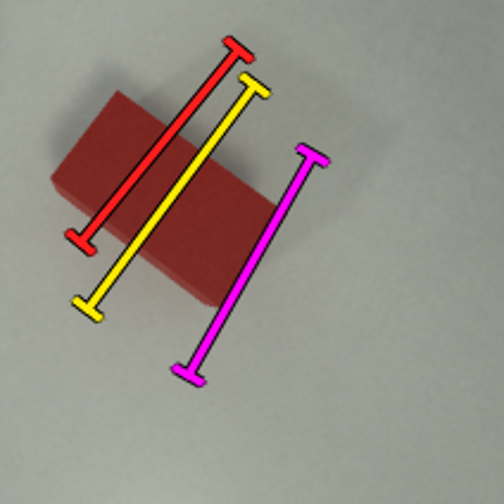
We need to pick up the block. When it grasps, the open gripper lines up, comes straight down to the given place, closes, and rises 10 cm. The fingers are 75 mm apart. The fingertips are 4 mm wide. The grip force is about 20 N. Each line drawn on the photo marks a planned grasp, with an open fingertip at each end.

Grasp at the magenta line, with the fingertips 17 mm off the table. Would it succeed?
No
